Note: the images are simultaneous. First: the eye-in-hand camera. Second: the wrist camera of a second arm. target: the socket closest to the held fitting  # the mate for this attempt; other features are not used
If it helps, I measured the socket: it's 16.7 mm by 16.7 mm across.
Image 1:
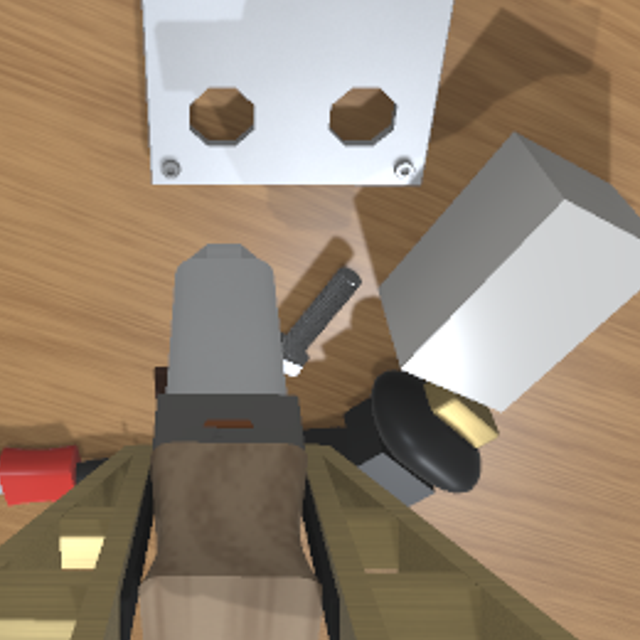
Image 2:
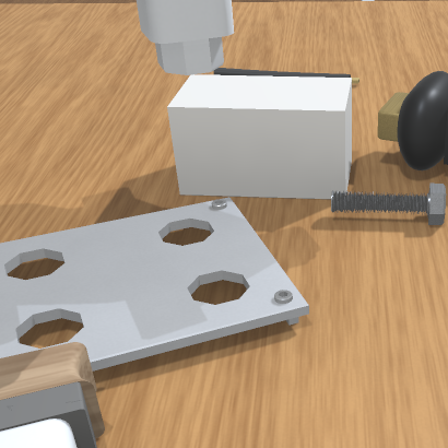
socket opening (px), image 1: (221,118)
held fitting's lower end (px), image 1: (223,273)
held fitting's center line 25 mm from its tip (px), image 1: (225,376)
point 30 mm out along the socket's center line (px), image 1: (222,178)
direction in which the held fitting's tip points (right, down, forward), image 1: [0.02, -0.54, 0.84]
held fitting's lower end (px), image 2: (191,65)
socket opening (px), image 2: (218,287)
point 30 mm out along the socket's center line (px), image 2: (207,192)
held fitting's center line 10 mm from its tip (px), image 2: (186,22)
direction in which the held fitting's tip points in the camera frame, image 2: [0.00, 0.81, 0.58]
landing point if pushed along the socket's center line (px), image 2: (218,287)
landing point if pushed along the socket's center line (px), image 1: (221,118)
